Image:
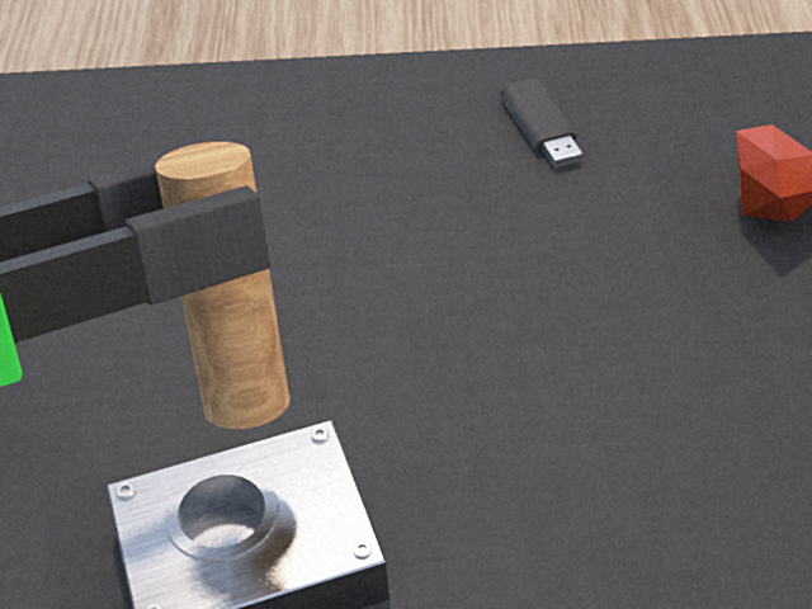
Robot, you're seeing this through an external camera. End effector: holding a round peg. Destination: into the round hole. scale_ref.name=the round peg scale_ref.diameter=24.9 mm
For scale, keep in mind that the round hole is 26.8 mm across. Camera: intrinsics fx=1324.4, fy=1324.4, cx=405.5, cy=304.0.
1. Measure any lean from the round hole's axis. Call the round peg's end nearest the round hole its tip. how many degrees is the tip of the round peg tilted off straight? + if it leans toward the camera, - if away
+18°
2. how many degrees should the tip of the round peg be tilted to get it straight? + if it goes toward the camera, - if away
-18°
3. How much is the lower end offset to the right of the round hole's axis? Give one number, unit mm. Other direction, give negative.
+14.2
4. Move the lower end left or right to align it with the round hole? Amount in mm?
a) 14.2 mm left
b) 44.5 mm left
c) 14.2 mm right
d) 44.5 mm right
a
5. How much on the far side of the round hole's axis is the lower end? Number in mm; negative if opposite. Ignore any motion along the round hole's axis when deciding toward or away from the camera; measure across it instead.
+7.3
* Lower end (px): [247, 404]
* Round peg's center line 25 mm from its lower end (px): [233, 330]
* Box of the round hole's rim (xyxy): [177, 474, 264, 547]
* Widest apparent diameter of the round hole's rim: 89 px
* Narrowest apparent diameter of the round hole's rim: 71 px
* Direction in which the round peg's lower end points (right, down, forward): [0.09, 0.88, 0.47]
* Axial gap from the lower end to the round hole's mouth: 36.7 mm
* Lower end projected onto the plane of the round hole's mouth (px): [262, 479]
